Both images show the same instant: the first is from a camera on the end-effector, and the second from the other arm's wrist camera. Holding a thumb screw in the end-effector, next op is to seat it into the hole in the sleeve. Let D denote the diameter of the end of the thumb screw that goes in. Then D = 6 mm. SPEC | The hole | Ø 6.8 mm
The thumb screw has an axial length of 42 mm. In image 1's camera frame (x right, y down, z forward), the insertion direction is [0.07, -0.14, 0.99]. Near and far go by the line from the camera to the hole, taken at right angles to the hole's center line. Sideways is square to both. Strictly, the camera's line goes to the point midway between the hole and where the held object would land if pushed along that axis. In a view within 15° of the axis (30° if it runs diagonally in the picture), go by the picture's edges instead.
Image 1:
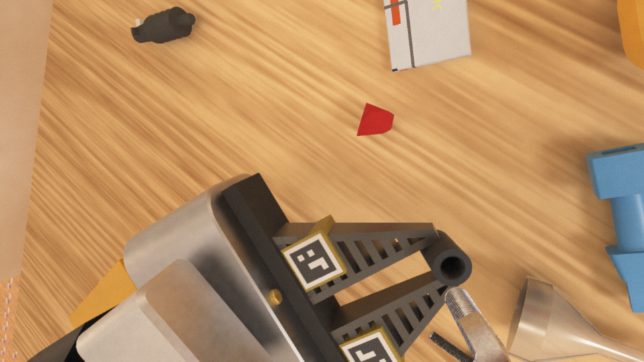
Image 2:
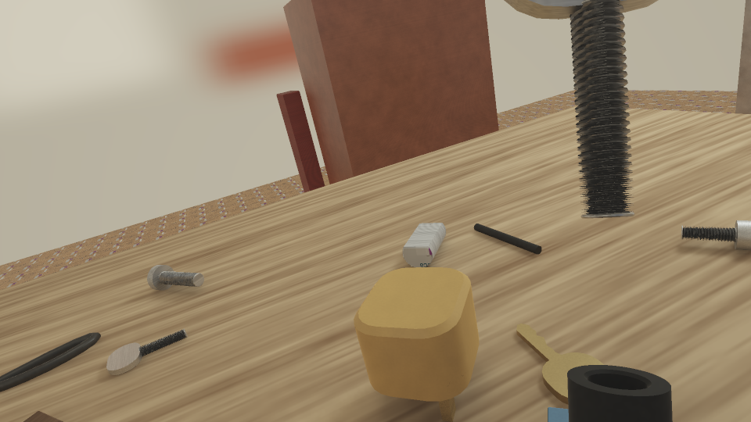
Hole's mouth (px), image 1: (452, 267)
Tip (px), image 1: (456, 298)
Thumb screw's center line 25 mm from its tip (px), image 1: (491, 355)
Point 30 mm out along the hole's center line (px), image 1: (488, 315)
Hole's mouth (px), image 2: (616, 378)
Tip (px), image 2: (607, 217)
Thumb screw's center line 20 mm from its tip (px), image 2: (598, 52)
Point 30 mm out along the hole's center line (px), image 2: (608, 145)
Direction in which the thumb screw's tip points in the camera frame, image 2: [0.05, 1.00, -0.01]
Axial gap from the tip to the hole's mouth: 21 mm
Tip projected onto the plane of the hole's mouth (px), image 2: (613, 390)
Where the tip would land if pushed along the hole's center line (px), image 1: (437, 268)

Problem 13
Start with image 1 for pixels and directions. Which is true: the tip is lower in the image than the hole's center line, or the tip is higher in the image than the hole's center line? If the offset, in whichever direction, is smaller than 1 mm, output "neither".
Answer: neither

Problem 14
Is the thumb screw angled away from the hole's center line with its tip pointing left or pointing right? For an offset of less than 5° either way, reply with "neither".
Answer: neither

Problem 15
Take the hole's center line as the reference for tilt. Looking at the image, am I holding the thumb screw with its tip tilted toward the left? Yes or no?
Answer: No

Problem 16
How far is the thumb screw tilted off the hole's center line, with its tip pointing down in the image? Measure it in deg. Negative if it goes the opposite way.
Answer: 1
